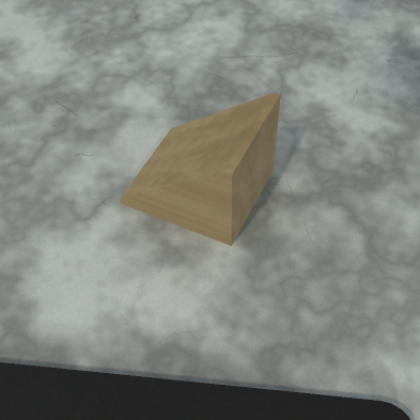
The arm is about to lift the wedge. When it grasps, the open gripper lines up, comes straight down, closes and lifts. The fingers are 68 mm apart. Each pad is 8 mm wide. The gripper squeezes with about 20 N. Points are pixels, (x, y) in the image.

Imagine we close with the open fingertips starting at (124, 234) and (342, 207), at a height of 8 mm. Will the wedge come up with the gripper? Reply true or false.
false
